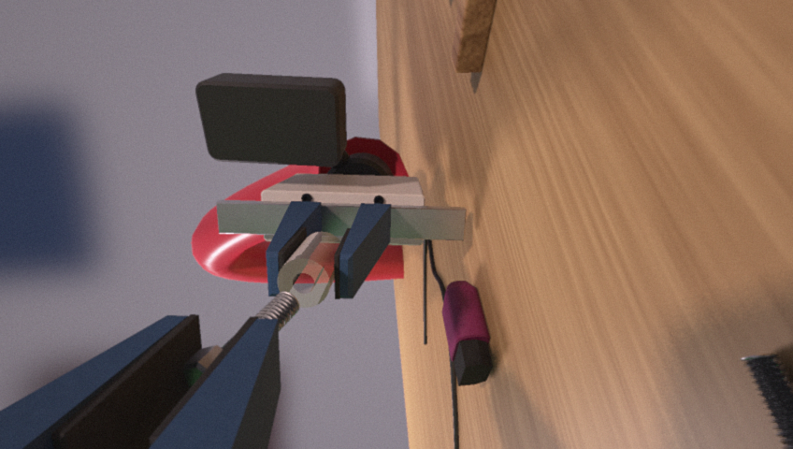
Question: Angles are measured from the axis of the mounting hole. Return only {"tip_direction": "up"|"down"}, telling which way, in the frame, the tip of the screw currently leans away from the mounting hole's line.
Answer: {"tip_direction": "up"}
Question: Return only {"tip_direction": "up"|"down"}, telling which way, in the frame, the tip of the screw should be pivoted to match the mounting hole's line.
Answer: {"tip_direction": "down"}
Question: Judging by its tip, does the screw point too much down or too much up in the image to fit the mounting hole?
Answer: up
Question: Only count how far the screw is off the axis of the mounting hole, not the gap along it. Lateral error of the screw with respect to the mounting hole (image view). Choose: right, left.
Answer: Right
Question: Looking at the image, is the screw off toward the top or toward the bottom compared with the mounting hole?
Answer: It's off toward the top of the image.
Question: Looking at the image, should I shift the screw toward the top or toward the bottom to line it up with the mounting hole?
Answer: Shift it toward the bottom of the image.
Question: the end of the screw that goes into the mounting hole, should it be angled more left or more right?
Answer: left
